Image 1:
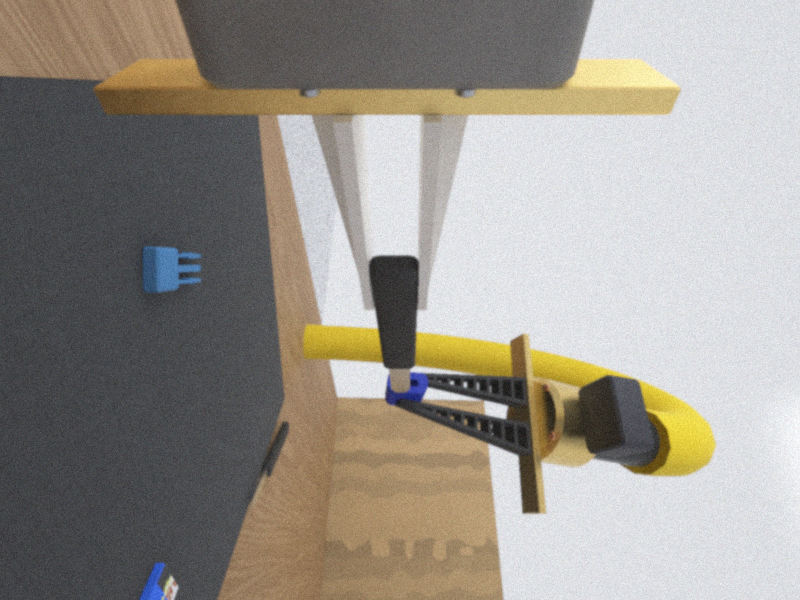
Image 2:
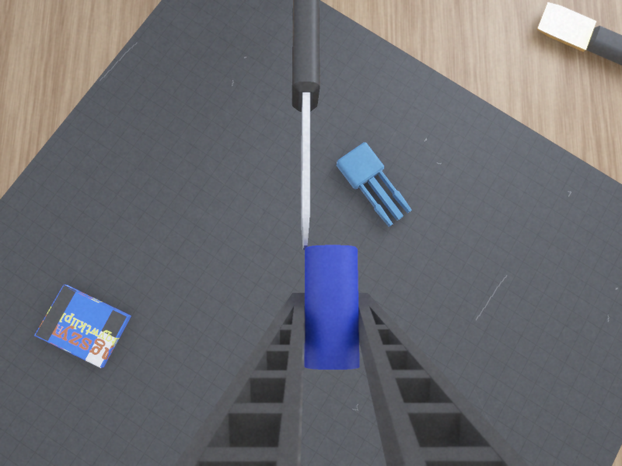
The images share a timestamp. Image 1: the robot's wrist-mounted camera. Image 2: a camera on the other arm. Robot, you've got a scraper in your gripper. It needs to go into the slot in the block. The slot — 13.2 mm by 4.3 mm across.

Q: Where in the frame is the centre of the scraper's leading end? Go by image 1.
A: (400, 391)
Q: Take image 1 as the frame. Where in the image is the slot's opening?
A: (407, 382)
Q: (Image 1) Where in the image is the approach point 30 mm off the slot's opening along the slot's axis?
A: (412, 364)
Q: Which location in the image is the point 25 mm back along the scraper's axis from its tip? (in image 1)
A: (400, 377)
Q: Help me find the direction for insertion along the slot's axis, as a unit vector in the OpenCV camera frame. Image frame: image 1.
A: [-0.10, 0.49, 0.87]
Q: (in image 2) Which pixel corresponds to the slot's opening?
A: (328, 251)
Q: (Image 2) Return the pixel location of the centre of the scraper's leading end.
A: (305, 247)
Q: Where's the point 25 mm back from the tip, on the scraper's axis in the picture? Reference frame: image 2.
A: (305, 165)
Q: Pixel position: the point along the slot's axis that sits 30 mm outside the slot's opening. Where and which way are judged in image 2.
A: (328, 146)
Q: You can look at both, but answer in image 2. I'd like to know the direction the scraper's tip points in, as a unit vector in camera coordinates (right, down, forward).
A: [0.00, 0.97, -0.26]
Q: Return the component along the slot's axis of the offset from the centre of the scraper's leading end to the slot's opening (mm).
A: 1
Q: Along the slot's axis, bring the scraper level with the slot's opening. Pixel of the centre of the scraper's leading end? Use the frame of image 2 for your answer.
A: (305, 252)
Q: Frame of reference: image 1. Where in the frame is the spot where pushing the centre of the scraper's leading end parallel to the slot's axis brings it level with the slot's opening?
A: (400, 392)
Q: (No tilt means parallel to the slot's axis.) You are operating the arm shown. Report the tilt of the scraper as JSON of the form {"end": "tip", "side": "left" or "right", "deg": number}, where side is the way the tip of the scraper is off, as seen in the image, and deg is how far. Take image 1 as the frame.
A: {"end": "tip", "side": "right", "deg": 5}
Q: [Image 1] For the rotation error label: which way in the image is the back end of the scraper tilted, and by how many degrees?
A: Left, 5°
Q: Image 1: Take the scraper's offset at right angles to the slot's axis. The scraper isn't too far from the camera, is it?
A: No, it isn't.
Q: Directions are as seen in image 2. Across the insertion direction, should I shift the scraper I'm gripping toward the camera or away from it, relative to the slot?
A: I should shift it toward the camera.
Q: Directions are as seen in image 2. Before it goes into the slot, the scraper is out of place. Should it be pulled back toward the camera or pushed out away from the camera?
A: Pulled back
